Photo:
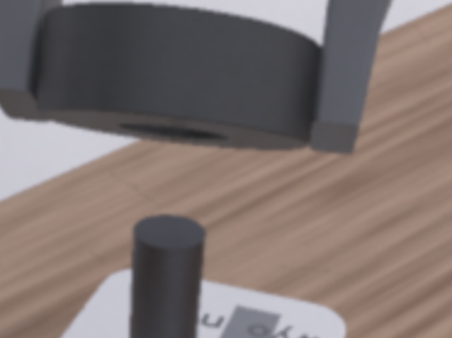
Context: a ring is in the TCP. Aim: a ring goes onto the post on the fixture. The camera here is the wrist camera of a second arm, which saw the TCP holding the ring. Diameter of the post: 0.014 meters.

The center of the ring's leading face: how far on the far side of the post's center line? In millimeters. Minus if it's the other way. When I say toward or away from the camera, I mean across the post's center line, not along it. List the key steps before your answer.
Leading end at (173, 132), post at (169, 231)
Gap along the axis ≈ 23.5 mm
Pushed straight on, it lands at (166, 254)
Its miss has a component of 24.0 px closer to the camera
Scale that way ≈ 2.54 px/mm
Offset = 24.0 / 2.54 = 9.4 mm
=> -9.4
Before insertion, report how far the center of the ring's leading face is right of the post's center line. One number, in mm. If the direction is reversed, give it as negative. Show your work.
Leading end at (173, 132), post at (169, 231)
Gap along the axis ≈ 23.5 mm
Pushed straight on, it lands at (166, 254)
Its miss has a component of 1.6 px left
Scale that way ≈ 5.39 px/mm
Offset = 1.6 / 5.39 = 0.3 mm
=> -0.3
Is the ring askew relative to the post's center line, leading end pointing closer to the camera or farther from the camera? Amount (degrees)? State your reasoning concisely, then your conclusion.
If it were straight, the ring would be seen about 68° from end-on
It's seen about 95° from end-on
Its back end leans 95 - 68 = 27° farther from the camera, so its leading end points closer to the camera
=> 27° closer
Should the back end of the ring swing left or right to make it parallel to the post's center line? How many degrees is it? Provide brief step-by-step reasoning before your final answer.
Leading end at (173, 132)
10 mm back along its center line: (179, 71)
If it were straight, that would be at (177, 74)
The difference has a component of 2.6 px right
At about 6.05 px/mm, that's 2.6 / 6.05 = 0.4 mm
Its back end leans asin(0.4 / 10) = 2° that way, so its leading end points left
=> 2° left
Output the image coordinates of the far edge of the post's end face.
(170, 214)
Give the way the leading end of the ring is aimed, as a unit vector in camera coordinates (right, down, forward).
[-0.11, 0.99, 0.13]
